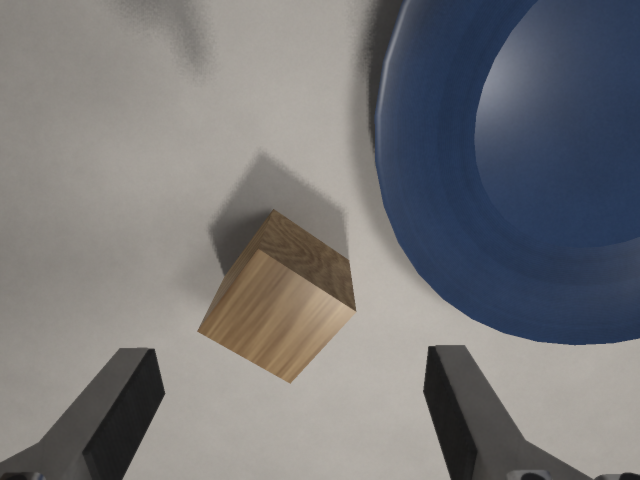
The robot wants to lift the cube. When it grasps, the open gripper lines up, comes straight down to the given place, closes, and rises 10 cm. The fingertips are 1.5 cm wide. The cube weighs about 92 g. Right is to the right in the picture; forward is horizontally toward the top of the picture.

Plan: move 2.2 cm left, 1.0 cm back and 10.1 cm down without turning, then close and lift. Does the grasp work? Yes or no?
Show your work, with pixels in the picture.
Open fingertips: [199, 244] and [330, 243]
Their height above the table: 2.5 cm
Way in: clear.
The fingers overlap it by 2.9 cm from their tips.
They only catch its edge, so the first finger pushes it aside.
Answer: No
